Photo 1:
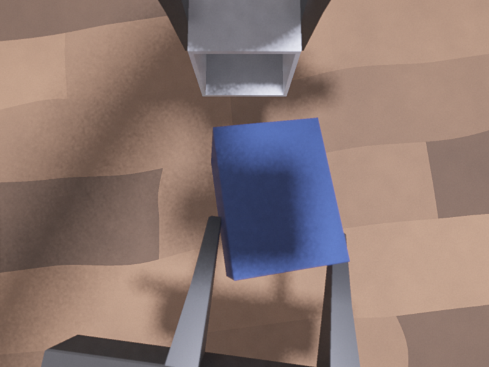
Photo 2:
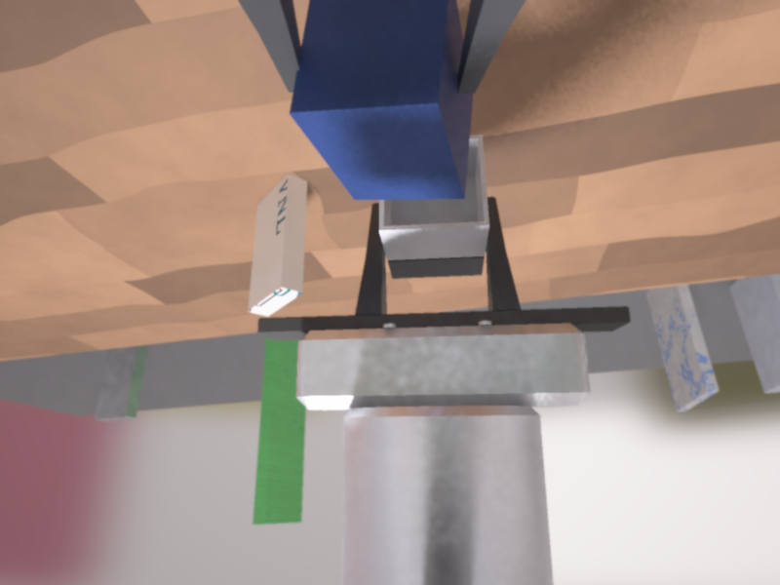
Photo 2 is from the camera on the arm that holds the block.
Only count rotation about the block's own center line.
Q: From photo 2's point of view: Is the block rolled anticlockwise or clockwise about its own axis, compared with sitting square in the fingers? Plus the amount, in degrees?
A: Clockwise, 7 degrees

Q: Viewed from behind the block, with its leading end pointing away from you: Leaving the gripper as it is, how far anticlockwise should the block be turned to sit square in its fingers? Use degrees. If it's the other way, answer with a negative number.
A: 7

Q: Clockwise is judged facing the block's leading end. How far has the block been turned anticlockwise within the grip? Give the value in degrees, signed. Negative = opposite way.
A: 7

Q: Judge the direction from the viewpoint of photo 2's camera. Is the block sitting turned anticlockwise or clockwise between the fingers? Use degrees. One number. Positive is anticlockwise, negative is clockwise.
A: -7
